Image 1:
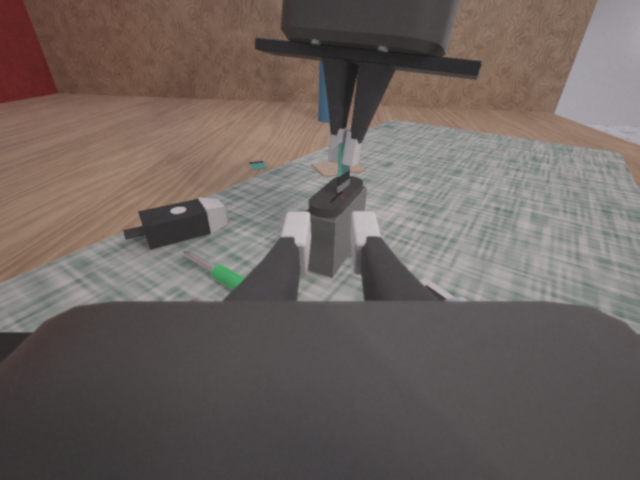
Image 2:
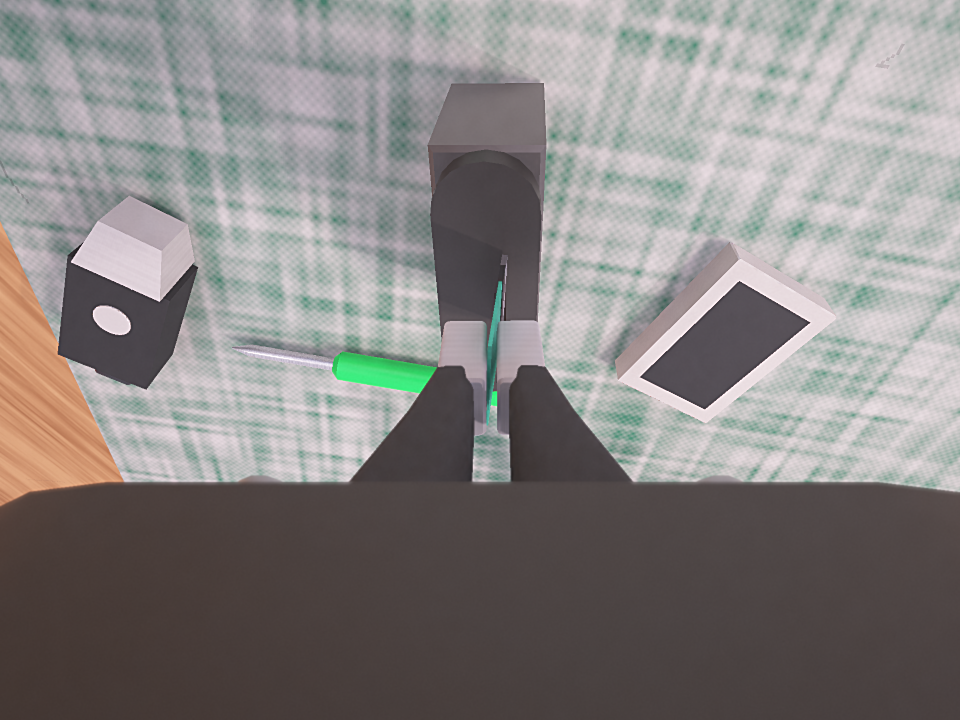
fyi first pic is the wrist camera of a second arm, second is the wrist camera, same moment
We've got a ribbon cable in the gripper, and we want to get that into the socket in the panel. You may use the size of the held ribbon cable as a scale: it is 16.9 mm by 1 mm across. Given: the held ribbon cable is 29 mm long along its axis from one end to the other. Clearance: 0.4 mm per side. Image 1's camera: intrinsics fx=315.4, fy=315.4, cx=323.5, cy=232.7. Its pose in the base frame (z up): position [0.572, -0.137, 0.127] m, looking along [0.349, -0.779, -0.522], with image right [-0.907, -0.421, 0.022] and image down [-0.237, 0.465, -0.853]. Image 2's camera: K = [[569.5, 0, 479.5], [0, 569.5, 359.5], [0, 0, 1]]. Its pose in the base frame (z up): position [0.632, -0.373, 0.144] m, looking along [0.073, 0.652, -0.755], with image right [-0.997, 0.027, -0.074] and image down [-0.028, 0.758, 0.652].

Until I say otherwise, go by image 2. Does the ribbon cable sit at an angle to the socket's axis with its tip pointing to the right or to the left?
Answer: Right
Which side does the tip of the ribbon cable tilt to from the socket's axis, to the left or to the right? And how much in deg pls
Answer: Right, 2.3°
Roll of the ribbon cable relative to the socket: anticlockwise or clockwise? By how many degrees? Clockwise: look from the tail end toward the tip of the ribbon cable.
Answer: Clockwise, 2.8°
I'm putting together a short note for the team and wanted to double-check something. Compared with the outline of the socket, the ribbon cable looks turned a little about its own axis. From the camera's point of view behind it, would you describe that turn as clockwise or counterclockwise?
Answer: Clockwise
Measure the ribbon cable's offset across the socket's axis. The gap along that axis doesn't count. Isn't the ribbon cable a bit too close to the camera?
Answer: Yes
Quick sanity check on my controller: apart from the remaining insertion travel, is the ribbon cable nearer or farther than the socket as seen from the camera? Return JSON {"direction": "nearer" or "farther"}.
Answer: {"direction": "nearer"}
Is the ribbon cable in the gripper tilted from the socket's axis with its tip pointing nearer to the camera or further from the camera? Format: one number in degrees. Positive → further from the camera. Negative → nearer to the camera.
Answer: 2.3
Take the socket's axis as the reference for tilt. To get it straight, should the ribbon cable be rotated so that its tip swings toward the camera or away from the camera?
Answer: Toward the camera
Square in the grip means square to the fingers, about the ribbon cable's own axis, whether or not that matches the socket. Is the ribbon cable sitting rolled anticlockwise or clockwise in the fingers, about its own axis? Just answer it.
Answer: Clockwise
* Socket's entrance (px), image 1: (336, 196)
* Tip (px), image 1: (343, 188)
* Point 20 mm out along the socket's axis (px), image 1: (337, 164)
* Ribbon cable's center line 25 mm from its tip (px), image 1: (344, 148)
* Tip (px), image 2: (502, 292)
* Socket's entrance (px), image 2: (500, 328)
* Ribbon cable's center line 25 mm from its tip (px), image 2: (490, 371)
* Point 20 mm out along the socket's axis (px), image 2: (495, 393)
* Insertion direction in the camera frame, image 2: [0.07, -0.65, 0.75]
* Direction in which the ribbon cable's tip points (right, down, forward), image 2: [0.11, -0.62, 0.78]
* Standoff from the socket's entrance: 1.4 mm
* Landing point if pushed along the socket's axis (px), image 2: (502, 288)
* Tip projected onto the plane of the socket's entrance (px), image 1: (343, 190)
